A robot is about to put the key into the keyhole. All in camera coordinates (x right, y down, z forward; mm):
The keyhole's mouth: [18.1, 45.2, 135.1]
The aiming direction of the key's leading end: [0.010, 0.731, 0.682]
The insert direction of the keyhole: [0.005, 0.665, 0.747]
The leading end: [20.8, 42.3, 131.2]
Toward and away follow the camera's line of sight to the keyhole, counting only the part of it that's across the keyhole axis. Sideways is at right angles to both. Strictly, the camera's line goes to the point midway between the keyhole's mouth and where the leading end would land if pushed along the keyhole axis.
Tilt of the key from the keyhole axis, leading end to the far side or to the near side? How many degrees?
4.9° to the near side
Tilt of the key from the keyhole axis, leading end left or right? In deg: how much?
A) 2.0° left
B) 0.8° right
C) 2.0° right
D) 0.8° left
C
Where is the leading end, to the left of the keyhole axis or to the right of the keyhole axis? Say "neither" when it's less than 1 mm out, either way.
right
